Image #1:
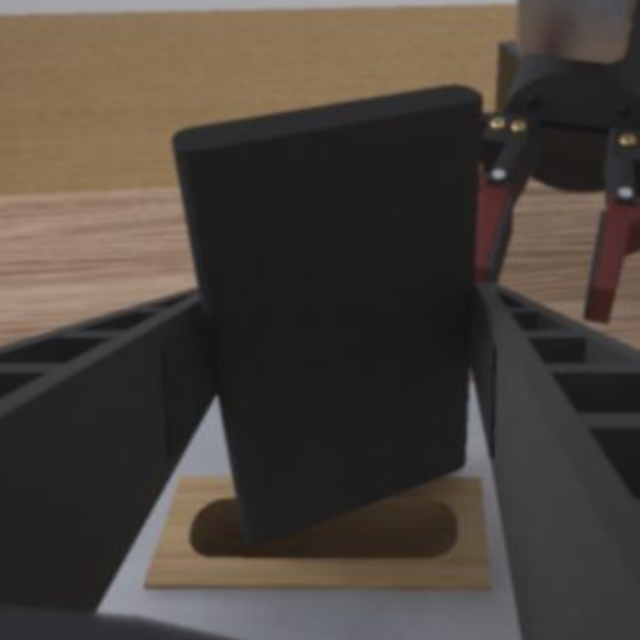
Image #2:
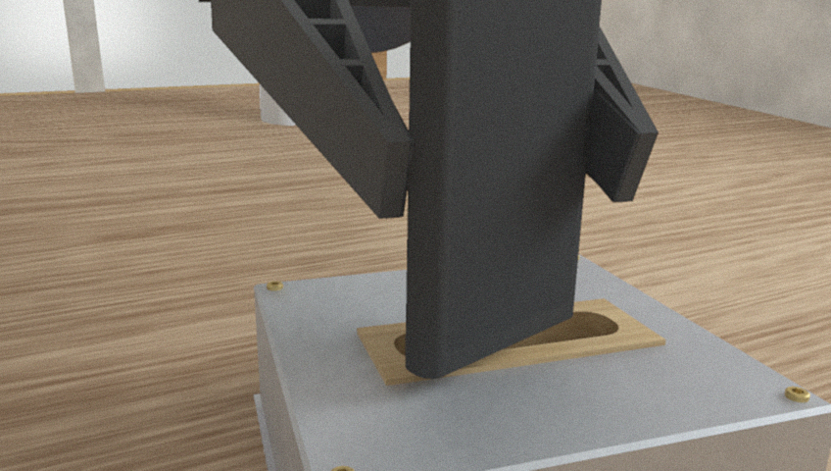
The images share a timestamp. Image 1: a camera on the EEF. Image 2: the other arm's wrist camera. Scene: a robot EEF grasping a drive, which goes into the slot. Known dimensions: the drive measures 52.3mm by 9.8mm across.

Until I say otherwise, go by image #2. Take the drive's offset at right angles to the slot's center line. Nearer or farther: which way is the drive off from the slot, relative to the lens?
Nearer
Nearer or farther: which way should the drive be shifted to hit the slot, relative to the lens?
Farther
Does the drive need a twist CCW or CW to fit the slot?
It needs a 26° twist CW.
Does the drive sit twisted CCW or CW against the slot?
It sits twisted 26° CCW.
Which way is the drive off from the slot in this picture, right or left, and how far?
Left, 3.1 mm
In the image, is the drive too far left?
Yes
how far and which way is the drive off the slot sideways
3.1 mm left
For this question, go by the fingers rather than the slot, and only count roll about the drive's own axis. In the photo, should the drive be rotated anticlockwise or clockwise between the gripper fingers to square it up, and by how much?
It should be rotated 26° clockwise between the fingers.
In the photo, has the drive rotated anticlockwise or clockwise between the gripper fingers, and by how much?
It has rotated 26° anticlockwise between the fingers.
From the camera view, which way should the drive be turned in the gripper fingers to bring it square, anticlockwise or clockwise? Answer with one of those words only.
clockwise
